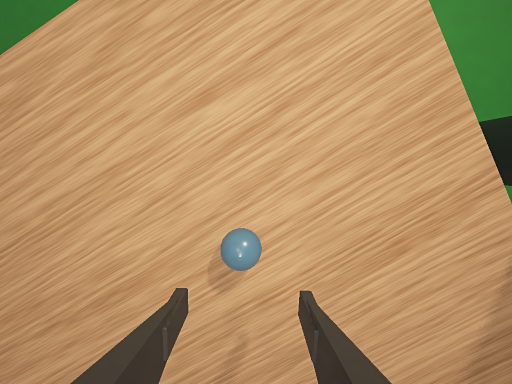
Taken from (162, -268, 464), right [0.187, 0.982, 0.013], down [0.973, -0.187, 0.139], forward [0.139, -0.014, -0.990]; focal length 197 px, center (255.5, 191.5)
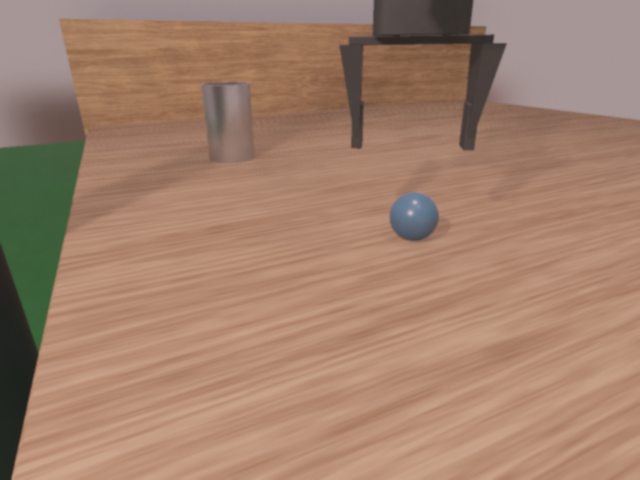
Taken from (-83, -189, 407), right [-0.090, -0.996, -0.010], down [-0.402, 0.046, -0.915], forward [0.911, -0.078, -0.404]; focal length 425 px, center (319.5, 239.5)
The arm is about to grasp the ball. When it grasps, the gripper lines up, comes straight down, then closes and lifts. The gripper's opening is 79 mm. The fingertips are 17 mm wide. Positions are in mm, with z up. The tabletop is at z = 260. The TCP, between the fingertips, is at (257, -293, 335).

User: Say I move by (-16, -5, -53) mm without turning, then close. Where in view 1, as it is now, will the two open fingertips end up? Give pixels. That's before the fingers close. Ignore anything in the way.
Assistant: (197, 250) and (278, 252)

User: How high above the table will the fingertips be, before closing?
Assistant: 22 mm

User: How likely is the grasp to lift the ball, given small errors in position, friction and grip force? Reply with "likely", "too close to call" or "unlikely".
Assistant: likely

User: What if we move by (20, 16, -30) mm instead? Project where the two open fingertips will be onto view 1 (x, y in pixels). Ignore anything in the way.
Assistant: (223, 294) and (312, 296)

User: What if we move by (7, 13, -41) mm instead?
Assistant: (218, 274) and (303, 276)

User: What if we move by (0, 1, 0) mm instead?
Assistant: (189, 300) and (299, 302)

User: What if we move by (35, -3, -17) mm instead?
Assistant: (201, 325) and (297, 327)
